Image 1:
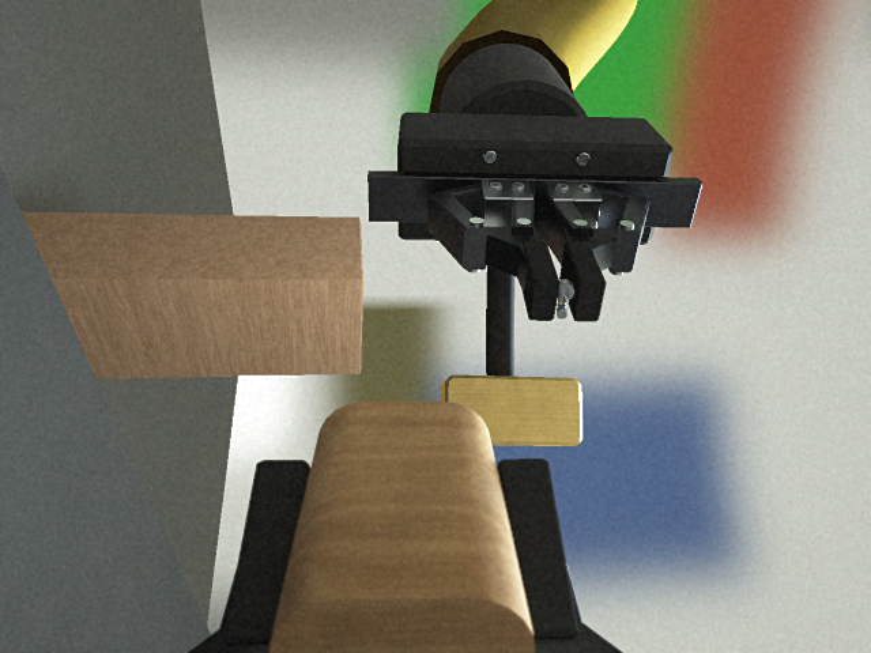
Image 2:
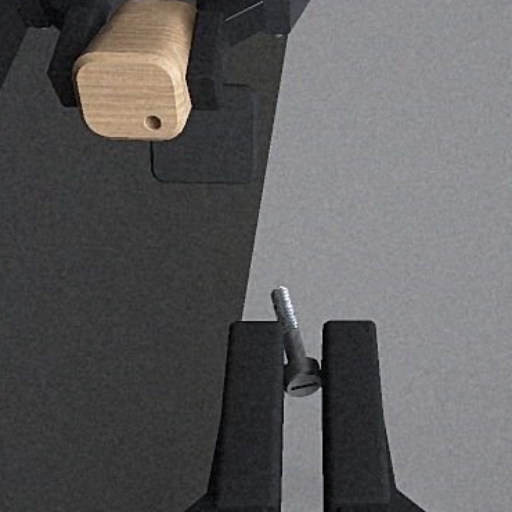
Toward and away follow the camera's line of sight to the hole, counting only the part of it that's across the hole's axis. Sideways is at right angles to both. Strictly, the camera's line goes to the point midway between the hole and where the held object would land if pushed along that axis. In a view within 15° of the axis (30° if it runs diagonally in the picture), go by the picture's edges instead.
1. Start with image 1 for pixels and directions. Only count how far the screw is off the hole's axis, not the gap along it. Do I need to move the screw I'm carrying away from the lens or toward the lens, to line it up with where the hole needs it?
I need to move it toward the lens.
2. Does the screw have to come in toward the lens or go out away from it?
in
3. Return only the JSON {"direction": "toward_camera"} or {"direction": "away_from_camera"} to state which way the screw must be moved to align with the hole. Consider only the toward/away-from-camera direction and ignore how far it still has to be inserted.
{"direction": "toward_camera"}
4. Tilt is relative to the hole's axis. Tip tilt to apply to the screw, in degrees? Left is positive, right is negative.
-15°
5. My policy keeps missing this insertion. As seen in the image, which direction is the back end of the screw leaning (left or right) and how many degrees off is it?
Right, 15 degrees
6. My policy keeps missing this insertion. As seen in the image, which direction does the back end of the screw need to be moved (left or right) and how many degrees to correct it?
Left, 15 degrees
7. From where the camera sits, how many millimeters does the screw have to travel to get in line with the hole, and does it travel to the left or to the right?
30.9 mm, to the left
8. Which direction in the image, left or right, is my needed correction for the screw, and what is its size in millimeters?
Left, 30.9 mm
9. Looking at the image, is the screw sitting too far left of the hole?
No
